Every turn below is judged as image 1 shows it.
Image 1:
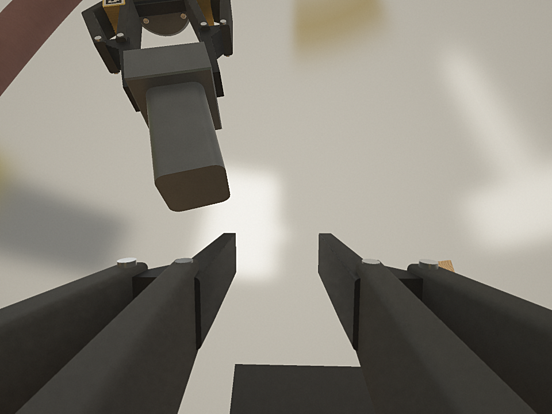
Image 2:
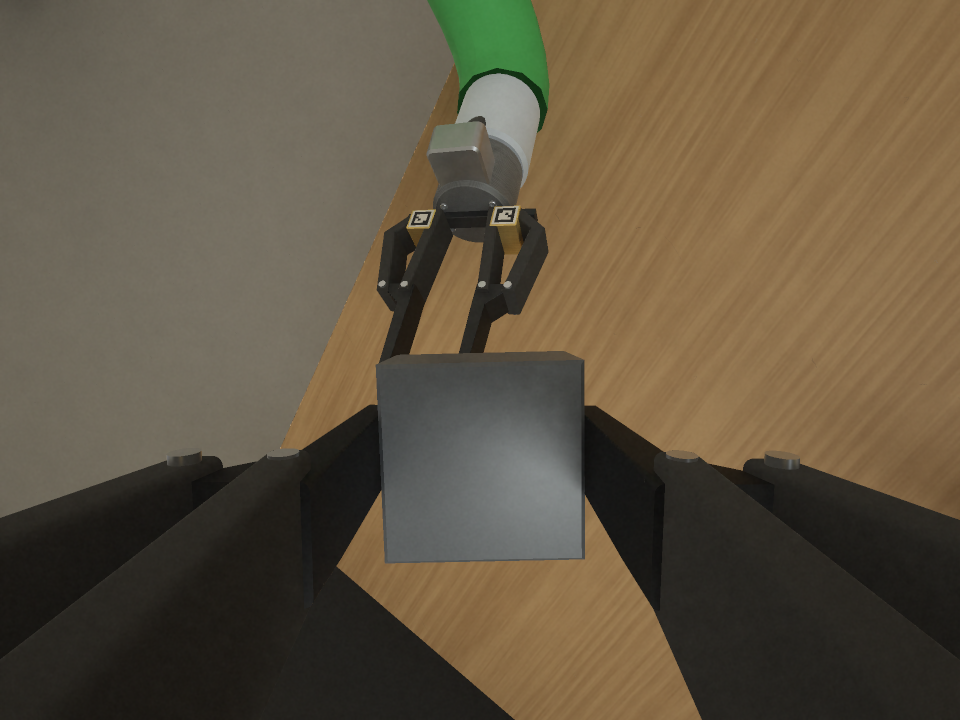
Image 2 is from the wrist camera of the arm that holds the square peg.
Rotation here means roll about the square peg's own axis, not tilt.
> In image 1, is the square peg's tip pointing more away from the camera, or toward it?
toward
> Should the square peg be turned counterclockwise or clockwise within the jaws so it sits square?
counterclockwise
